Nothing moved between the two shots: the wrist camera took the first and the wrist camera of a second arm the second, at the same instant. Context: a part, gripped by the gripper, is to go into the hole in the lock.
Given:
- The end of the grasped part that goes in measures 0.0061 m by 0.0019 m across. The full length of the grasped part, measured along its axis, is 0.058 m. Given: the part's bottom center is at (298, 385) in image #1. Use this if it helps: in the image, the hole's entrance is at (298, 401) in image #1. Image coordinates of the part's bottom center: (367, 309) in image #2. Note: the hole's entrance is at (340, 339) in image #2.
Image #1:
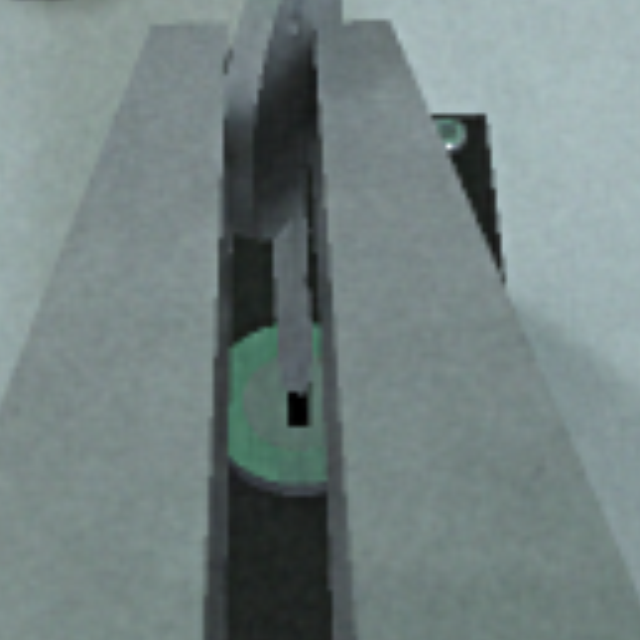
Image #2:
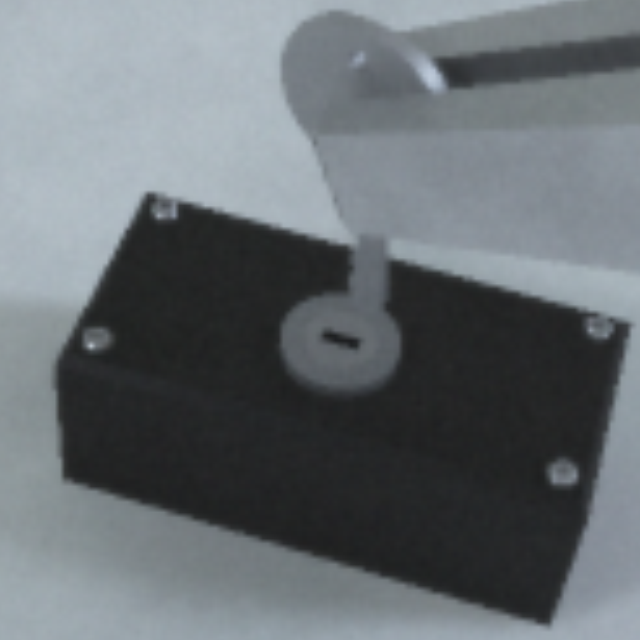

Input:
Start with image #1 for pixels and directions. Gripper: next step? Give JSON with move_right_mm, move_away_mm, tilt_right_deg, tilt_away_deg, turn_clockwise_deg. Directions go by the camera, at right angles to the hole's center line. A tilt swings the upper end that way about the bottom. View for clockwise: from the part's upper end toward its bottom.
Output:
{"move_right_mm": 0.0, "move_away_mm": 3.7, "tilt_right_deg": 2, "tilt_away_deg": -5, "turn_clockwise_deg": -18}
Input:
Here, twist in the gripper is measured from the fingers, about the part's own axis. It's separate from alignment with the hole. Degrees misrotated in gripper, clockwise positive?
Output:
+18°
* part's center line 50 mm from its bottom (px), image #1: (282, 34)
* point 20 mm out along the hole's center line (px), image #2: (351, 258)
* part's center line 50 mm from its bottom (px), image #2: (366, 73)
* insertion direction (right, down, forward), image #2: [-0.06, 0.67, 0.74]
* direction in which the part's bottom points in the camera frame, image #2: [0.03, 0.68, 0.74]
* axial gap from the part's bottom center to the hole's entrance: 9 mm
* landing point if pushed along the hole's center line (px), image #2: (361, 346)
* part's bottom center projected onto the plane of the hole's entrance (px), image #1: (298, 431)
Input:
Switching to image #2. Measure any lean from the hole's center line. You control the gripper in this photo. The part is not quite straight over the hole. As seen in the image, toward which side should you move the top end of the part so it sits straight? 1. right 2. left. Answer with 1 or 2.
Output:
1
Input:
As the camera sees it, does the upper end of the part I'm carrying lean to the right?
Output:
No
